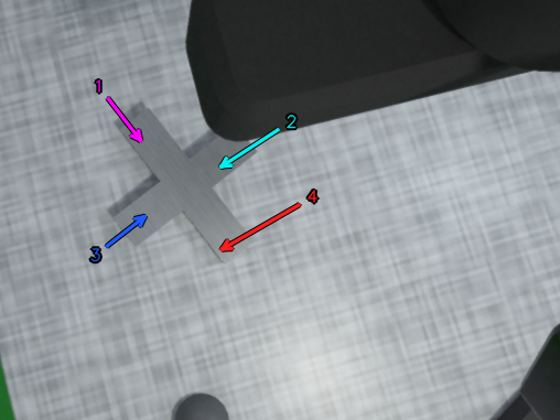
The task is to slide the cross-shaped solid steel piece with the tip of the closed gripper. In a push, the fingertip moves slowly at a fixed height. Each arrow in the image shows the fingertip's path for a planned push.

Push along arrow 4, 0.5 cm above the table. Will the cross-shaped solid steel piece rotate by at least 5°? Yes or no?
Yes
